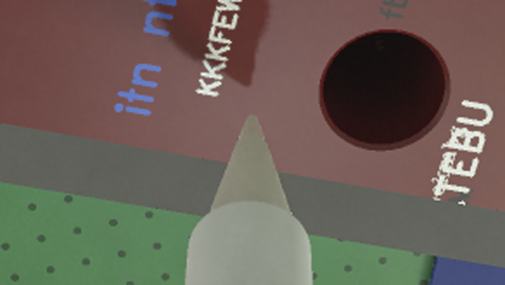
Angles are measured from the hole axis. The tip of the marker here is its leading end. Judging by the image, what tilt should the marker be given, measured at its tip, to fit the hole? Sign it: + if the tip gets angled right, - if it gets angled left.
-6°

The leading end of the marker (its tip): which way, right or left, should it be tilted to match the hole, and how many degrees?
Left, 6°

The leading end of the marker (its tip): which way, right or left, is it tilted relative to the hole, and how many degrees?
Right, 6°

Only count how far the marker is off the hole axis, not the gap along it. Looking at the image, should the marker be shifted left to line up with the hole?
No

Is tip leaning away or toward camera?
toward

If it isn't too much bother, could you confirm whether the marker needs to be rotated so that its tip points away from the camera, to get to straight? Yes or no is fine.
Yes

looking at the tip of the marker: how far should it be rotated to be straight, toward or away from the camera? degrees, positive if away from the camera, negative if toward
+5°
